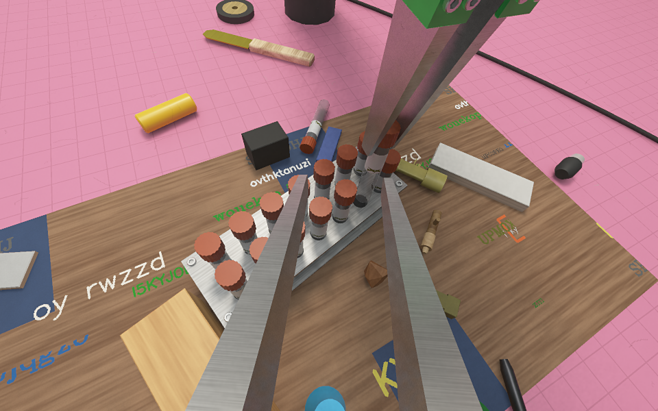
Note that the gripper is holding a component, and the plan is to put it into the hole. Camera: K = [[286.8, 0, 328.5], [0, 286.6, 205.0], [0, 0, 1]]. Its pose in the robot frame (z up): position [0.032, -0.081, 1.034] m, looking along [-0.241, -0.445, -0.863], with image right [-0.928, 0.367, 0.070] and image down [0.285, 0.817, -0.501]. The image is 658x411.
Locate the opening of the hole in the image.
(360, 201)

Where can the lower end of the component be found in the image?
(362, 197)

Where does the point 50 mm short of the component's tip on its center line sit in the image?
(378, 152)

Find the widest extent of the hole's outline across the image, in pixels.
15 px

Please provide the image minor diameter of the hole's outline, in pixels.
13 px

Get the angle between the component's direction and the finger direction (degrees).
7.9°

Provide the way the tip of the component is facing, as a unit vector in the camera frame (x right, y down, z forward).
[-0.11, 0.55, 0.83]

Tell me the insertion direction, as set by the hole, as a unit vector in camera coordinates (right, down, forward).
[-0.07, 0.50, 0.86]

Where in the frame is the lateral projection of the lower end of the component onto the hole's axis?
(362, 194)

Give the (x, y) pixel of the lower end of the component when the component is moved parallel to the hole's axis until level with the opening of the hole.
(360, 203)

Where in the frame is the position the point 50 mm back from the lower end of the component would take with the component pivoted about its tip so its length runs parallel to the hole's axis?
(375, 155)

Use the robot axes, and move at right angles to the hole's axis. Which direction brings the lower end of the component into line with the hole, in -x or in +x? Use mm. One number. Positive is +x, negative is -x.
-0.5

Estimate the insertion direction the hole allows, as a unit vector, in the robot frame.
[0.00, 0.00, -1.00]

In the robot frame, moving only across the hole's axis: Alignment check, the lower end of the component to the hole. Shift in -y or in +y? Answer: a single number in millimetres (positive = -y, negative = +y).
1.9

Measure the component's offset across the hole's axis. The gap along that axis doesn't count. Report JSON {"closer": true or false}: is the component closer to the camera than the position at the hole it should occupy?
{"closer": true}

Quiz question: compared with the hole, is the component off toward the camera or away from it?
Toward it

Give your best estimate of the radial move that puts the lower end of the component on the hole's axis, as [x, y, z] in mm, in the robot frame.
[-0.5, -1.9, 0.0]

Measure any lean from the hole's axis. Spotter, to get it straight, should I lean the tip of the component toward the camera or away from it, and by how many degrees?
Away from the camera, 4.0°

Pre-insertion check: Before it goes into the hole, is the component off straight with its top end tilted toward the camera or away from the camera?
Its top end is tilted 4.0° away from the camera.

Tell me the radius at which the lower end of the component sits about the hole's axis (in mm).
2.0 mm
